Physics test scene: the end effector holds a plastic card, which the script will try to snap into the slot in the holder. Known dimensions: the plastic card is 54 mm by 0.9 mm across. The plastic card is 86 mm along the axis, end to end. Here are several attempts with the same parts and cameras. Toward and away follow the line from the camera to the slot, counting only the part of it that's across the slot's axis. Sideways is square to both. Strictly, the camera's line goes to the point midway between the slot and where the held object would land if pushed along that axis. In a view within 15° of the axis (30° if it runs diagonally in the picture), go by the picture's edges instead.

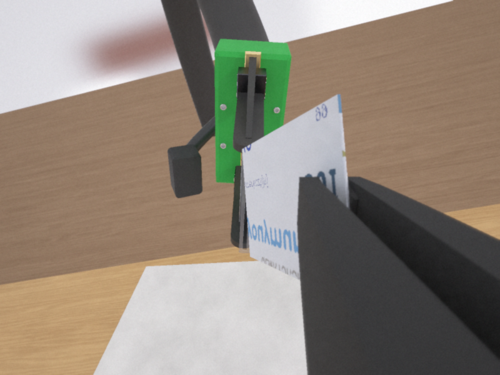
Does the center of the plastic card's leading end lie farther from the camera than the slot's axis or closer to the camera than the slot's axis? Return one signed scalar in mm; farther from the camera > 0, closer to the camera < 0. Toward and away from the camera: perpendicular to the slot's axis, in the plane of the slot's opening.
-7.2
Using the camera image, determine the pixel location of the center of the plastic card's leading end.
(246, 202)
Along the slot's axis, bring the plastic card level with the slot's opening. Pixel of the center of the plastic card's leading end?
(247, 194)

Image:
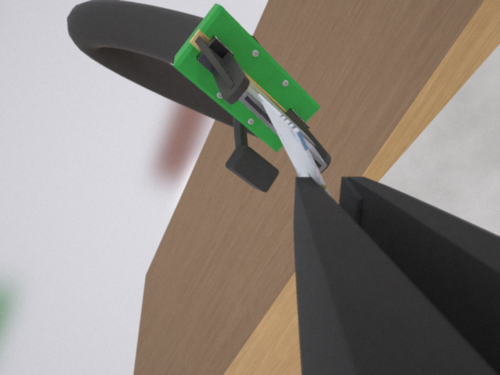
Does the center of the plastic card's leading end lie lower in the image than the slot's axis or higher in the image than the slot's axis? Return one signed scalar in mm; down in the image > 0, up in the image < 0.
2.4
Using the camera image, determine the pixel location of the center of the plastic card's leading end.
(283, 143)
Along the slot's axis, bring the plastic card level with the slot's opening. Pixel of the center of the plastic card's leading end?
(281, 138)

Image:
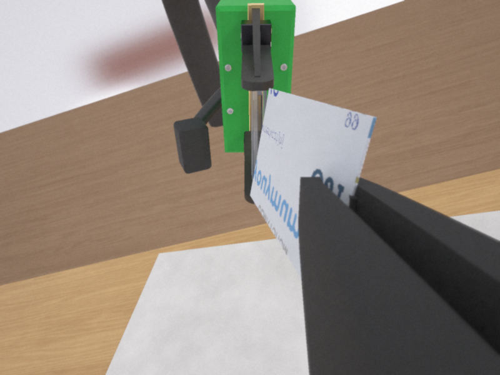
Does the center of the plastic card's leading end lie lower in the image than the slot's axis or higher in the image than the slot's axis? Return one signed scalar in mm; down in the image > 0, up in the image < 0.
-4.4
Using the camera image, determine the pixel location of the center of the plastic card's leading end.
(259, 144)
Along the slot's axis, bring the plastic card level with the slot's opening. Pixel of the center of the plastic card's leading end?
(259, 142)

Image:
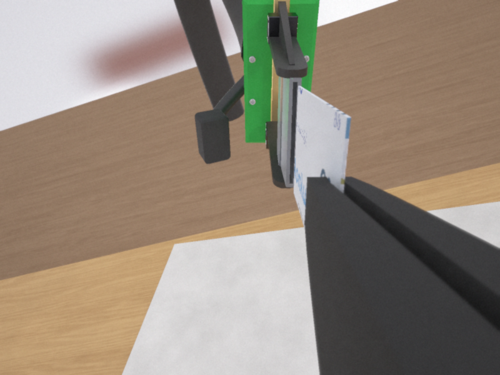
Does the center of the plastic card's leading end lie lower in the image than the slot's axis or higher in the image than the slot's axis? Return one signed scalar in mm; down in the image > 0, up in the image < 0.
0.0
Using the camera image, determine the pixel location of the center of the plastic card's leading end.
(296, 142)
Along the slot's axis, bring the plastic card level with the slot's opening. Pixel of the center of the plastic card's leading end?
(293, 135)

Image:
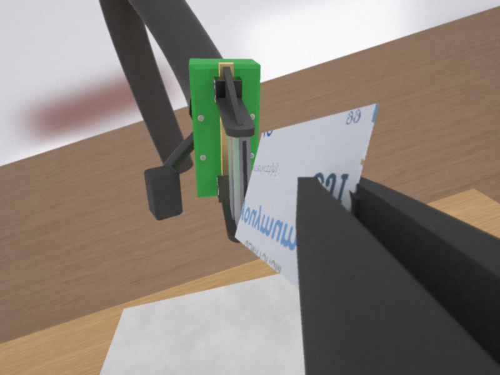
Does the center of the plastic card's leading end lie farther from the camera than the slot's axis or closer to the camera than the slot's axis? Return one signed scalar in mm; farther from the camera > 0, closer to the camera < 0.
-6.1
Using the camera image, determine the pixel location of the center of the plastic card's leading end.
(249, 185)
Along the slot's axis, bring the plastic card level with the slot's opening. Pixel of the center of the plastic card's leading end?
(245, 179)

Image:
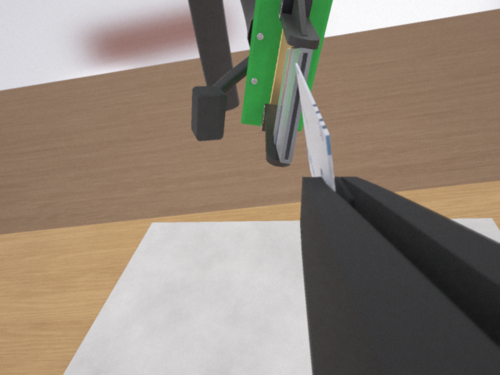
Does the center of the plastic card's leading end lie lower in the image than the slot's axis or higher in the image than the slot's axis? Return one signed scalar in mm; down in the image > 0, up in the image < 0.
3.1
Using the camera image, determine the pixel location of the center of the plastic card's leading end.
(304, 120)
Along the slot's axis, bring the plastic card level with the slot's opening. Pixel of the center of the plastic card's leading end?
(299, 115)

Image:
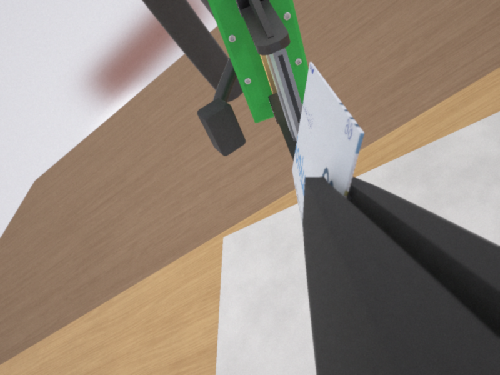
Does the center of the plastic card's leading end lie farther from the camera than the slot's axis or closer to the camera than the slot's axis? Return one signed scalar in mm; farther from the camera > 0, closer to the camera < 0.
3.0
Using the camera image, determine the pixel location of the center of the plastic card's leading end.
(301, 120)
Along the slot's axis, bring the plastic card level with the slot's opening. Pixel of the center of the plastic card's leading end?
(298, 117)

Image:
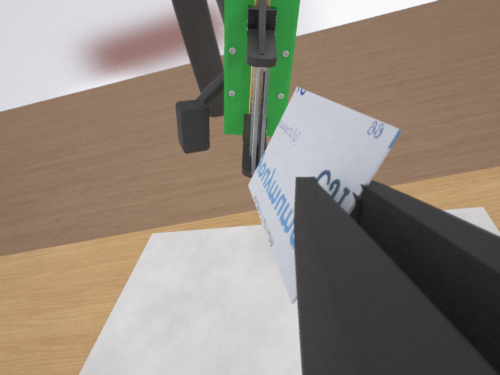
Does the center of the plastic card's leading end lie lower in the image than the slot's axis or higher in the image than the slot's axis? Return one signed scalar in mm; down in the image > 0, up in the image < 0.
2.9
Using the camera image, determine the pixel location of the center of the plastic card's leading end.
(272, 138)
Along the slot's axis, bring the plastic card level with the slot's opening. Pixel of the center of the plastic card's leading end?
(270, 130)
